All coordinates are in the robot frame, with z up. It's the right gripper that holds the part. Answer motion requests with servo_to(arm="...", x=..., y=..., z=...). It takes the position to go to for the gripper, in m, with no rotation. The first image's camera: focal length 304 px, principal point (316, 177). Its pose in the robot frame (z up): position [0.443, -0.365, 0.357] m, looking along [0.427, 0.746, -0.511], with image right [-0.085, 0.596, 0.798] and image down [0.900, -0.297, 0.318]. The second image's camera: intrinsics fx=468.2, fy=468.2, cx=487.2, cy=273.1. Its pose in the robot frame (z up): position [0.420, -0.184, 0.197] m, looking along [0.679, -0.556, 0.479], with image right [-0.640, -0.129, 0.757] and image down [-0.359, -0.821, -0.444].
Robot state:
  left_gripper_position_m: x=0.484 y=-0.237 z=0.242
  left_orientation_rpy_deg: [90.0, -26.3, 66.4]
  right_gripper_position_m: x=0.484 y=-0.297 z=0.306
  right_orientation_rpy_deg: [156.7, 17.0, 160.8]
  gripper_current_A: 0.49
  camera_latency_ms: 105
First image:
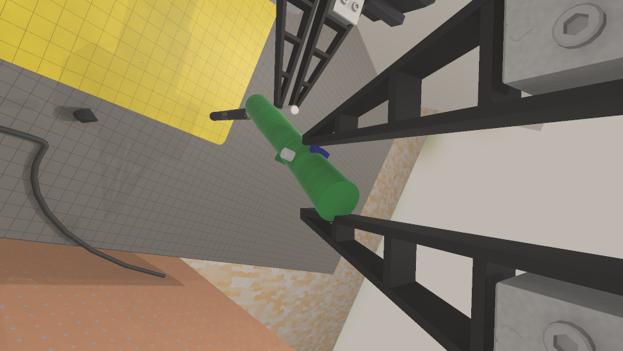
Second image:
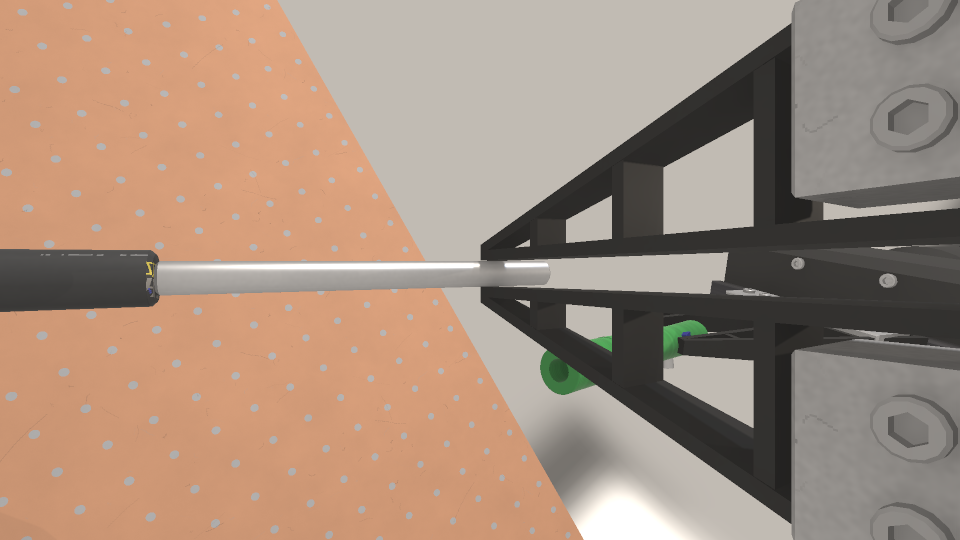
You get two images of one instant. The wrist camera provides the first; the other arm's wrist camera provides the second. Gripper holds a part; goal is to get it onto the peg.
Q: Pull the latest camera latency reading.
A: 105 ms
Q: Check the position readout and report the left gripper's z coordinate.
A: 0.242 m
